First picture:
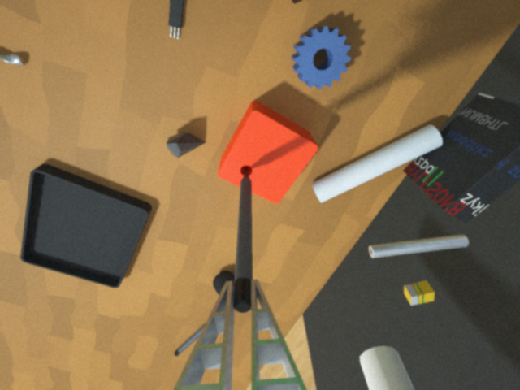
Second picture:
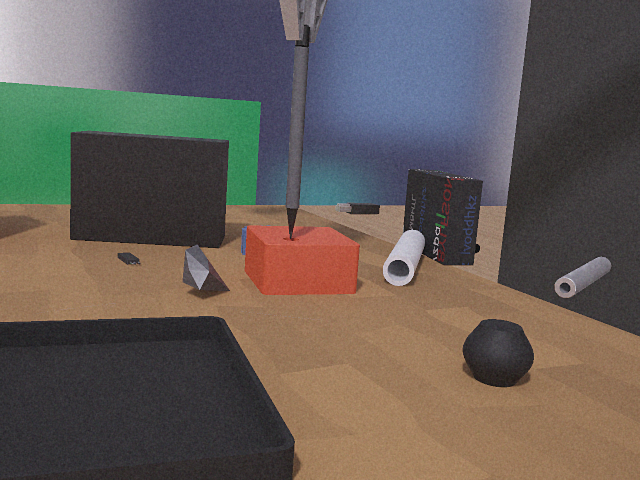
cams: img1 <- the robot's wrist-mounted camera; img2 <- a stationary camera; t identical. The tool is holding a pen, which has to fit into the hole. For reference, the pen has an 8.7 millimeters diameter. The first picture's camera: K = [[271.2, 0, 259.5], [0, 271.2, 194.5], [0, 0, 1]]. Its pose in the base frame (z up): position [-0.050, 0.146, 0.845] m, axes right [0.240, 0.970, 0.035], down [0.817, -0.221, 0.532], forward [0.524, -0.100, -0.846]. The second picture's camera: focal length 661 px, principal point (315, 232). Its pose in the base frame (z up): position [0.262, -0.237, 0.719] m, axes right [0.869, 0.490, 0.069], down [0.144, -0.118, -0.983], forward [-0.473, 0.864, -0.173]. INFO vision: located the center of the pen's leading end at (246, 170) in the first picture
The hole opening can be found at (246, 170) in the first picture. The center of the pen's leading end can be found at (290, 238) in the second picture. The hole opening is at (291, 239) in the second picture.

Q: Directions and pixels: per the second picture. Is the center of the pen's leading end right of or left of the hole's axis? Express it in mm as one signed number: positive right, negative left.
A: -0.4
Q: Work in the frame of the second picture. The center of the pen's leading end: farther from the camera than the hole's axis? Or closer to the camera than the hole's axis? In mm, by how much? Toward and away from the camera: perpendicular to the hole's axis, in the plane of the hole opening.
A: 0.3 mm farther
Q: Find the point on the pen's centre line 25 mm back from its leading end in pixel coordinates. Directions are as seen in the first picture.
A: (246, 185)
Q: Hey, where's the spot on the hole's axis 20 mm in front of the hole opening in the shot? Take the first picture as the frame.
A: (246, 182)
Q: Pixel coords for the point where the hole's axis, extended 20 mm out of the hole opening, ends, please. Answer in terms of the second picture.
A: (293, 207)
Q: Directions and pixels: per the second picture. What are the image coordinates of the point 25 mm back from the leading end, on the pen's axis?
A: (292, 199)
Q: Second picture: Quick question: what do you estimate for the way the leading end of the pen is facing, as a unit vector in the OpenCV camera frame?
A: [-0.07, 0.98, 0.18]
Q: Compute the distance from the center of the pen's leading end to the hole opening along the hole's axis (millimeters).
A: 0.2
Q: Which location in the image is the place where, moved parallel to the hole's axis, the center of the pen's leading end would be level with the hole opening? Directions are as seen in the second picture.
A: (290, 239)
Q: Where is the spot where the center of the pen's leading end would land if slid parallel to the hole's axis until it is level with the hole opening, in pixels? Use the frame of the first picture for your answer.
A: (246, 170)
